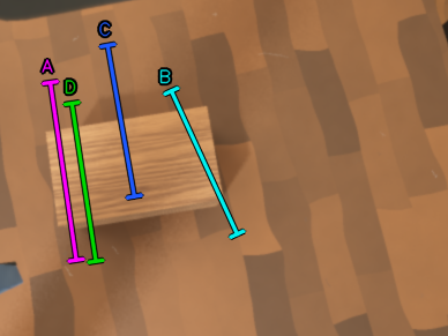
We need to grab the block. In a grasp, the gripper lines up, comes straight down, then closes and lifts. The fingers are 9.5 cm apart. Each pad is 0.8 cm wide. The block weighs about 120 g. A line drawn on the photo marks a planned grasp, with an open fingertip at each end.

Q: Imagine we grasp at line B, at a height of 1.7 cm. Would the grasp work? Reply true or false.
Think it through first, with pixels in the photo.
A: Open fingertips: (171, 91) and (237, 234)
Way in: clear.
The fingers overlap it by 2.5 cm from their tips.
Width at the pads: 5.3 cm
Once gripped, the pads press on it about 5° from head-on.
Weight: about 120 g
Center of mass: (137, 171), 4.1 cm horizontally from the middle of where it's gripped
The pads can hold that.
Answer: true
